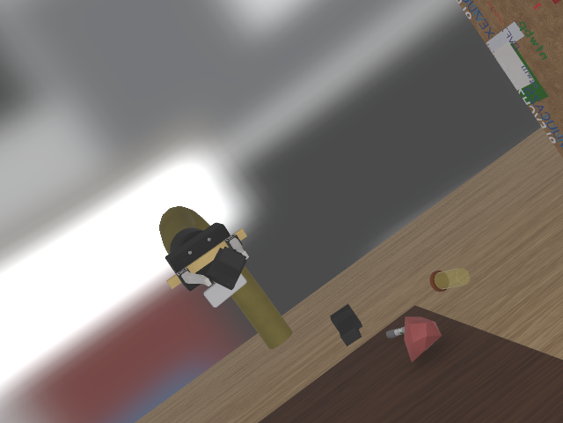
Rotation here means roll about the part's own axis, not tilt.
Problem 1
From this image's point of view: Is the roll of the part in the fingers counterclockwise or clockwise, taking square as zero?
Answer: counterclockwise
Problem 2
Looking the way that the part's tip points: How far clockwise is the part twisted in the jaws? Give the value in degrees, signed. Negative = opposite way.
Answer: 27.9
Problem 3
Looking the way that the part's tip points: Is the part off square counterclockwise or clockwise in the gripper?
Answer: clockwise
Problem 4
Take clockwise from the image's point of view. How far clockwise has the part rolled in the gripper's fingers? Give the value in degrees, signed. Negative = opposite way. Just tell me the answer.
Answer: -27.9
